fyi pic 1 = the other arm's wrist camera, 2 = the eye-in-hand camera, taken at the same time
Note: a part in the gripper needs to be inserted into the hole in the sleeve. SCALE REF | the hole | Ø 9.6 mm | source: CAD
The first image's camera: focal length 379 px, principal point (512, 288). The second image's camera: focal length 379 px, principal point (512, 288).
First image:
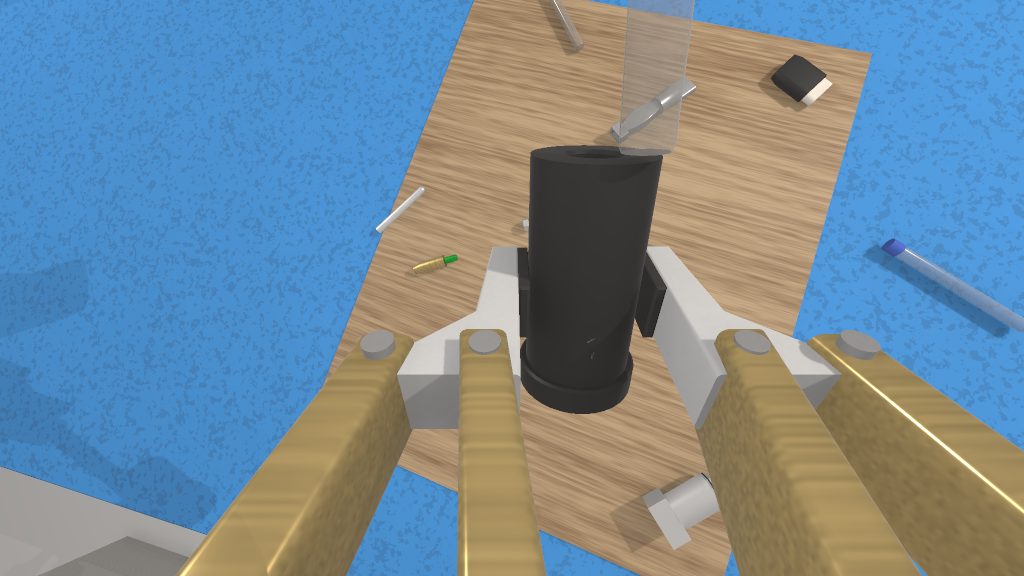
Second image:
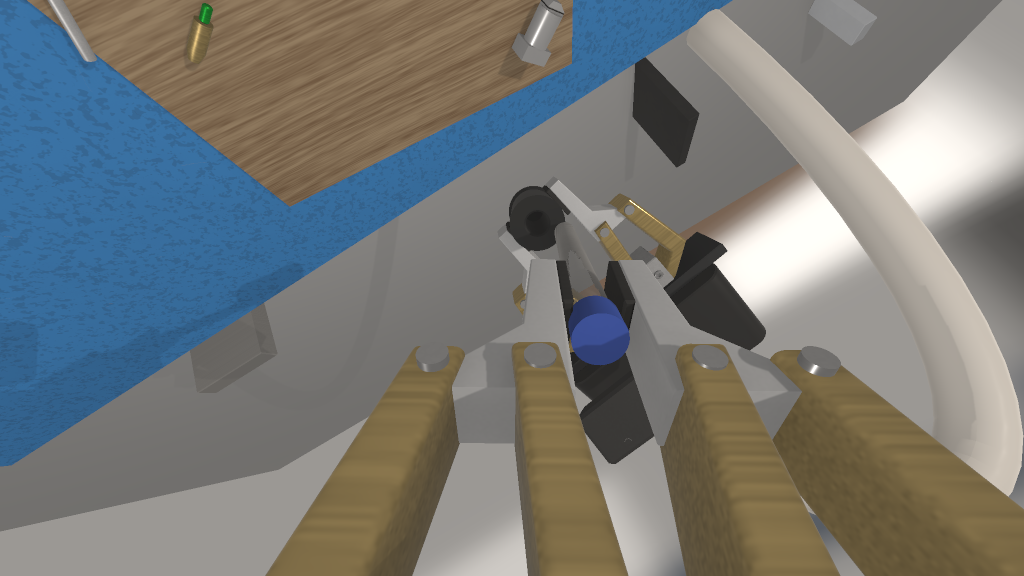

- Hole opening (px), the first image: (594, 153)
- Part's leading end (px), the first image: (645, 152)
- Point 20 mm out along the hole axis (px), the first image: (607, 18)
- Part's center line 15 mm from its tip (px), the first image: (657, 36)
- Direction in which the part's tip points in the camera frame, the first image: [0.06, 0.89, 0.45]
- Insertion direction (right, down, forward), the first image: [0.00, 0.89, 0.46]
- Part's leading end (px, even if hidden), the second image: (564, 231)
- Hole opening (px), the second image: (537, 223)
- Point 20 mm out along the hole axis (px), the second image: (539, 231)
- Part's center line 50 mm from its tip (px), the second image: (575, 264)
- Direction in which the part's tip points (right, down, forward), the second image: [0.07, -0.33, 0.94]
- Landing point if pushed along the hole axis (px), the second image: (563, 231)
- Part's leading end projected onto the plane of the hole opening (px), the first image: (644, 162)
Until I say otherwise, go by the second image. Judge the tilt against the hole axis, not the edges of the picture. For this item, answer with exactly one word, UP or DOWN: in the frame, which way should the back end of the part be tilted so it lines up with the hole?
UP
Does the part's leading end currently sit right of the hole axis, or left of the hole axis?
Right
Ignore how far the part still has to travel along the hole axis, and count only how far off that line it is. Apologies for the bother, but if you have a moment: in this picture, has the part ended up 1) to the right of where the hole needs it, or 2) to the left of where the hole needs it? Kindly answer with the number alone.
1
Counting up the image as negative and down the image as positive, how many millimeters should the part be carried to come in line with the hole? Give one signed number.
-3 mm
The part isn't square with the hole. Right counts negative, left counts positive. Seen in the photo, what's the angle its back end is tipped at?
2.8°
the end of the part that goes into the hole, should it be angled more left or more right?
left
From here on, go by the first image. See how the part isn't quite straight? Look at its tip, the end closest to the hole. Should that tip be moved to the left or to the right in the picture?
Left
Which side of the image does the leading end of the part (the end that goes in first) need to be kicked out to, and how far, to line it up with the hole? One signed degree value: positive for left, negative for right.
3.4°
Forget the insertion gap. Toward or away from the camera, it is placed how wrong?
Too much toward the camera
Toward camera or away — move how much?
8 mm away from the camera.
